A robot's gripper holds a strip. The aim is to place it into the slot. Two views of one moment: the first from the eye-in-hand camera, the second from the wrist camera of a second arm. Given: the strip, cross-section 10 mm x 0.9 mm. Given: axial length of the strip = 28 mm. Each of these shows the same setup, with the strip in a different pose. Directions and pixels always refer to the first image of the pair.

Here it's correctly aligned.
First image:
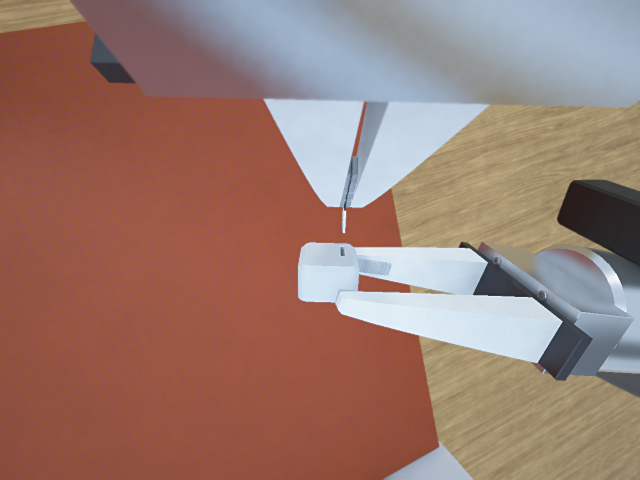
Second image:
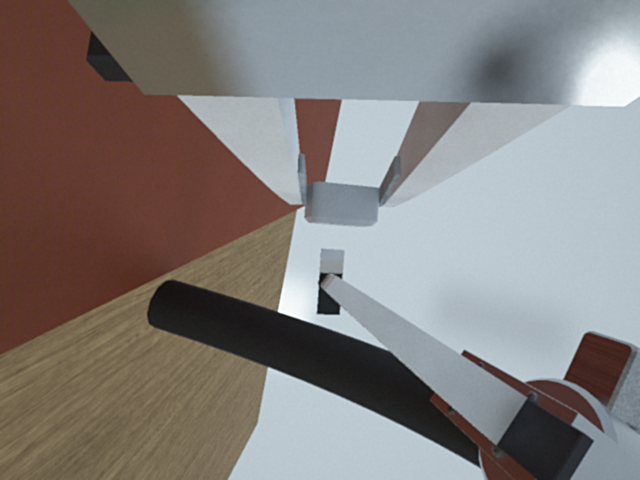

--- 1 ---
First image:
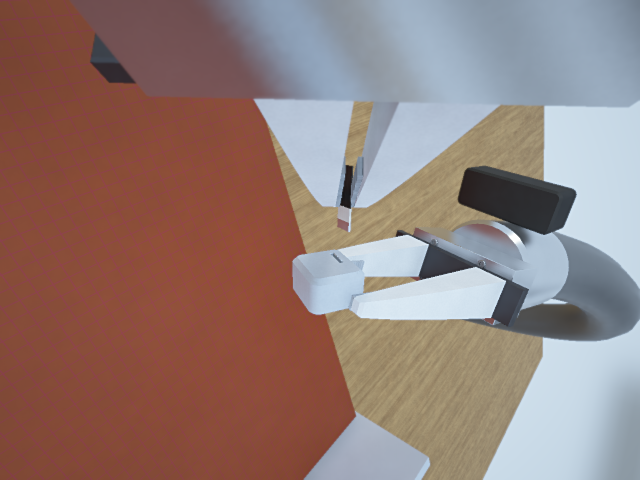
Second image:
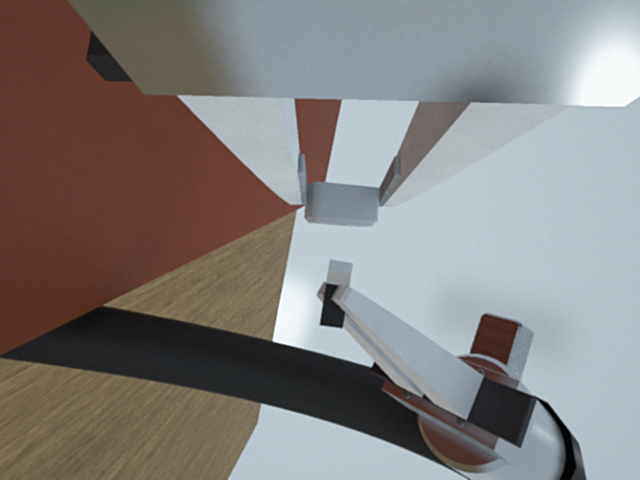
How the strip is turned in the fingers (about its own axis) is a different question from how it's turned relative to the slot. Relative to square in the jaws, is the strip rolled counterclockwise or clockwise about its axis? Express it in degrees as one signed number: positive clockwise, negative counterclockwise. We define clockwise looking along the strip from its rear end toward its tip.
-27
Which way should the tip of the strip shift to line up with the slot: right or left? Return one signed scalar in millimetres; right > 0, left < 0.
-2
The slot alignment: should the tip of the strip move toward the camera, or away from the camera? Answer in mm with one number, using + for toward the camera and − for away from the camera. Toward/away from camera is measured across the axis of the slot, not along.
-3
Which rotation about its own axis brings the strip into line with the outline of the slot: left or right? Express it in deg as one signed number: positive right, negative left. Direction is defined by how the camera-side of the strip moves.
-2
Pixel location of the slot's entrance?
(336, 257)
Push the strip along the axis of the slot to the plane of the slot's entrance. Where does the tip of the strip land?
(341, 260)

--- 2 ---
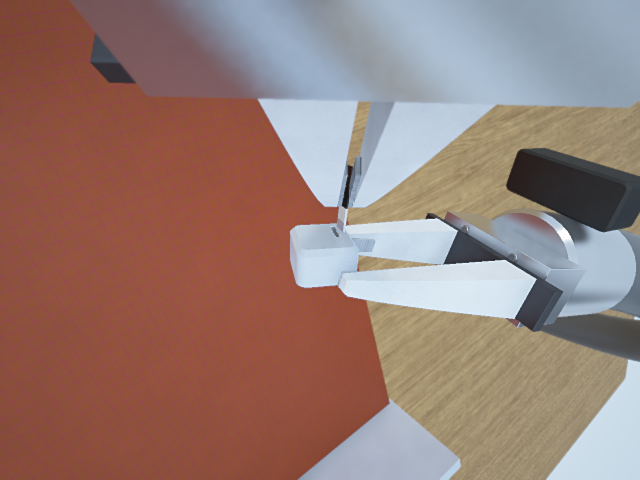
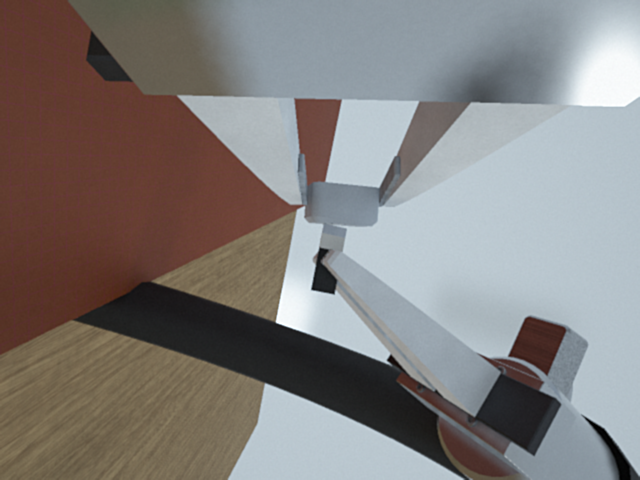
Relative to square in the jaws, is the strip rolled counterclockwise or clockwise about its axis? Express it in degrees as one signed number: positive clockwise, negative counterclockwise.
-14
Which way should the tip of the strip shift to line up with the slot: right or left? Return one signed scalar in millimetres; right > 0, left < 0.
-2
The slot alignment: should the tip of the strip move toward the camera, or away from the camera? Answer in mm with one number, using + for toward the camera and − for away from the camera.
1
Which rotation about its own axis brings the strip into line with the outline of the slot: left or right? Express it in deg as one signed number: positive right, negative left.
-1
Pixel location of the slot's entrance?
(335, 231)
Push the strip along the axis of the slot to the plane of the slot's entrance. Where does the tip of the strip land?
(340, 230)

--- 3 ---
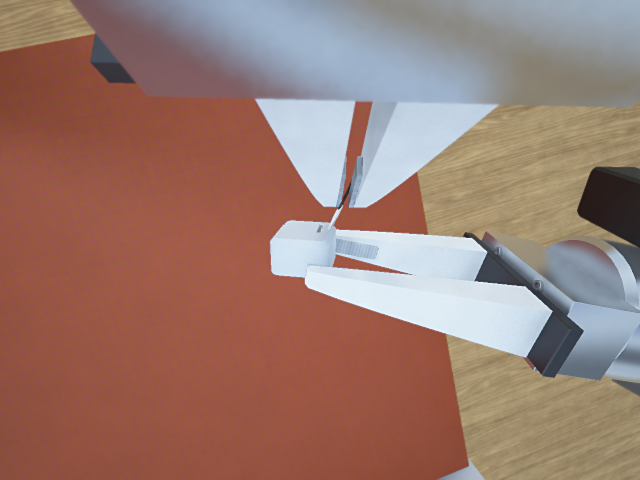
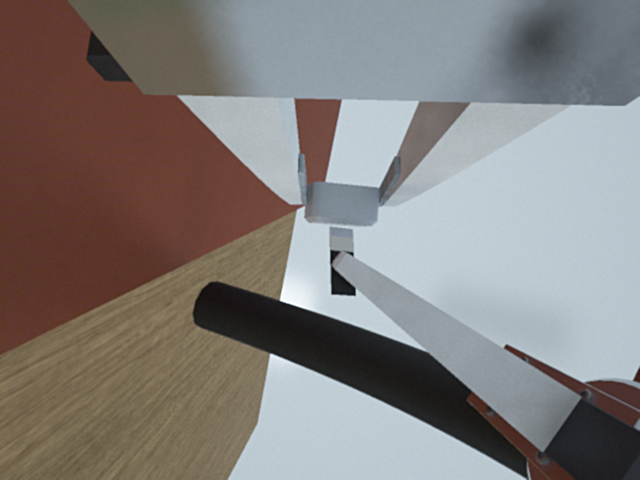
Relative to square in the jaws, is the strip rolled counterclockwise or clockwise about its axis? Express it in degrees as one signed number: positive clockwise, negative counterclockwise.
14
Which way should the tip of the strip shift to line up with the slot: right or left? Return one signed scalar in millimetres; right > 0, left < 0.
-5
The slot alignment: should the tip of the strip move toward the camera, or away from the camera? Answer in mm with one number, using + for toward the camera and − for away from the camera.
-2
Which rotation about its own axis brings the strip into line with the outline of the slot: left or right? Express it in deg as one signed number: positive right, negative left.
6
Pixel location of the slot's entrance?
(319, 228)
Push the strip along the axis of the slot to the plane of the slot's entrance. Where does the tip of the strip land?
(330, 230)

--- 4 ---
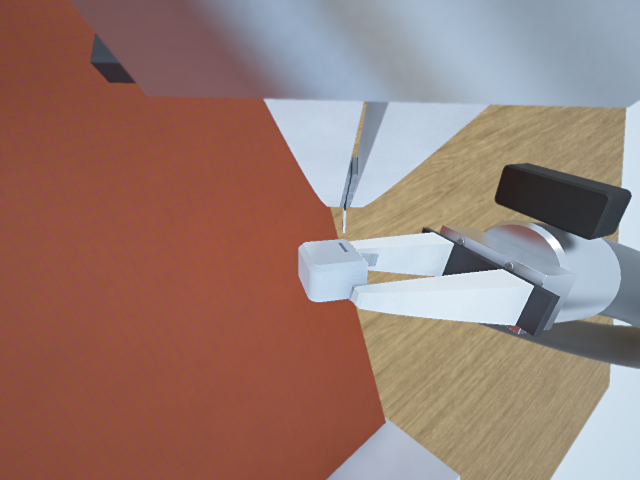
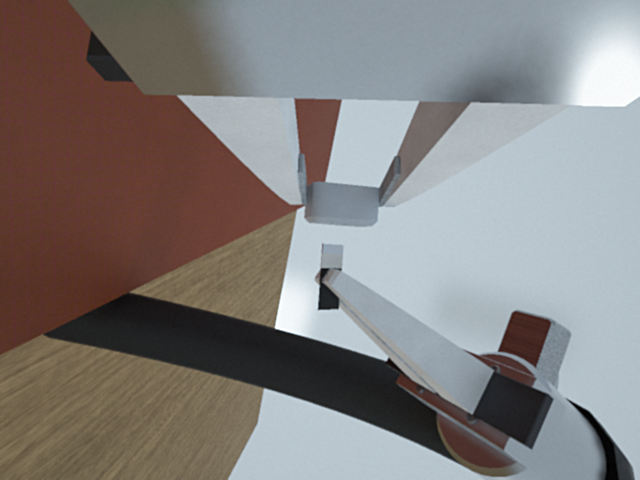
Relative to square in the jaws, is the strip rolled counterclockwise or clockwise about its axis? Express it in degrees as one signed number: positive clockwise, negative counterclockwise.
0
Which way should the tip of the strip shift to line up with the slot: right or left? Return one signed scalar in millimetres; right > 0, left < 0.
0
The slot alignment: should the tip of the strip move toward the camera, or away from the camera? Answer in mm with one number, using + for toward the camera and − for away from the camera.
0
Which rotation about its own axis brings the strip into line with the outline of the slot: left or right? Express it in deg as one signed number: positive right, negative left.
16
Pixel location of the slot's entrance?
(343, 246)
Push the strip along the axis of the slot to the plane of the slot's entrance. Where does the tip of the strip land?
(342, 246)

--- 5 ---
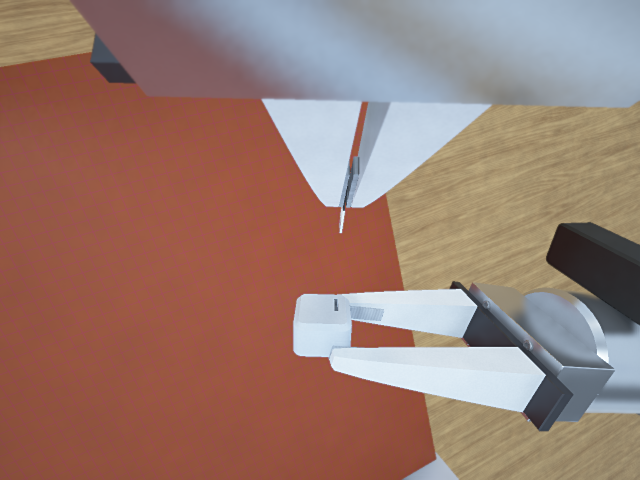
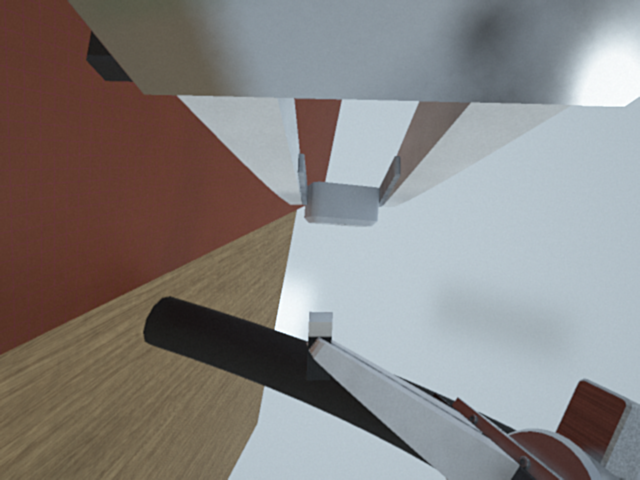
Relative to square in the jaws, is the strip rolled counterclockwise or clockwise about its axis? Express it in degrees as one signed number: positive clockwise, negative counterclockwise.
0
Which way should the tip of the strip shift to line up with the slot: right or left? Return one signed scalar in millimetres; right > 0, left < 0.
0
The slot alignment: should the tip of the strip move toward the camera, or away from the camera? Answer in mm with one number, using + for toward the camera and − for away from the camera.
3
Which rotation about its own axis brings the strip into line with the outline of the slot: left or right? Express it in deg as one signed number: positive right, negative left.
0
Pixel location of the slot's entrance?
(336, 304)
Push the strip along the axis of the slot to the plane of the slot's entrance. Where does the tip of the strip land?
(336, 300)
